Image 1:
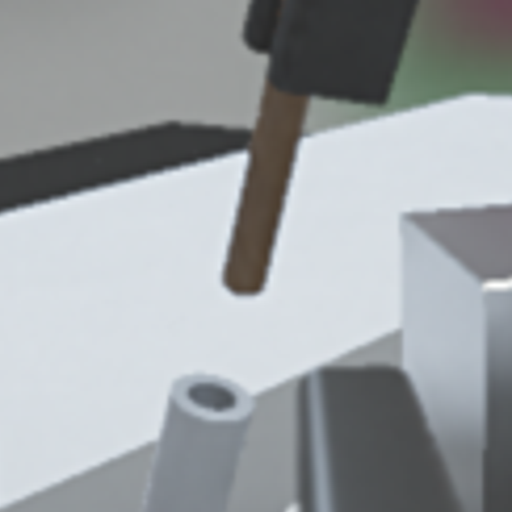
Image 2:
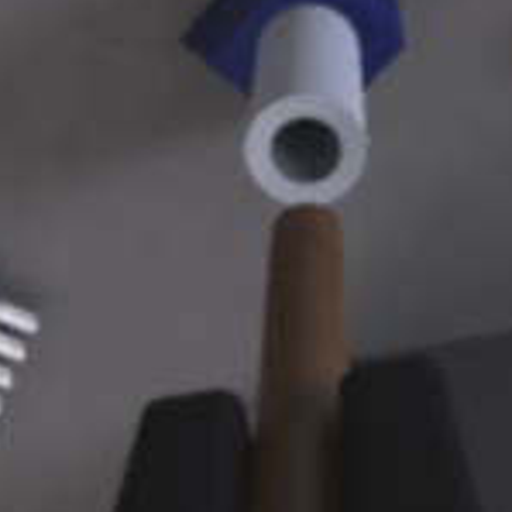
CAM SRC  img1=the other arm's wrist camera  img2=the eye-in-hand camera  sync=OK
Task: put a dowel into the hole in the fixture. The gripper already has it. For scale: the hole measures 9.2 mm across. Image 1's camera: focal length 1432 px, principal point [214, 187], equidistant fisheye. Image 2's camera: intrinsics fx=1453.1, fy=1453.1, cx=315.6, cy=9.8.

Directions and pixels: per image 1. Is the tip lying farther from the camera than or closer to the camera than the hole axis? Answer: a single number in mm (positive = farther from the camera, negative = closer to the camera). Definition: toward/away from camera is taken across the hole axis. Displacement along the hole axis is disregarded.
0.4

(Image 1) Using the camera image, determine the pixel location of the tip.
[241, 290]

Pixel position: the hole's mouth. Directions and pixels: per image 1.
[212, 396]

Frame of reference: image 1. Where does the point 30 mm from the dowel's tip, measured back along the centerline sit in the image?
[278, 129]

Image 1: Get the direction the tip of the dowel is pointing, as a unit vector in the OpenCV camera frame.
[-0.19, 0.89, 0.40]

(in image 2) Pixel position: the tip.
[307, 231]

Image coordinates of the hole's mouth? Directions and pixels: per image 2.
[305, 150]

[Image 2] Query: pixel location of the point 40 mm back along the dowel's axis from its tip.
[301, 433]

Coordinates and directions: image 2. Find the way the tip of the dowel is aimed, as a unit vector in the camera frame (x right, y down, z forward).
[0.01, -0.29, 0.96]

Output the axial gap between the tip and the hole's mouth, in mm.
21.8 mm

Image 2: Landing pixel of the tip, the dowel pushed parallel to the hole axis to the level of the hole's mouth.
[308, 154]

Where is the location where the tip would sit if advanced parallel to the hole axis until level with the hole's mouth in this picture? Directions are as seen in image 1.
[214, 395]
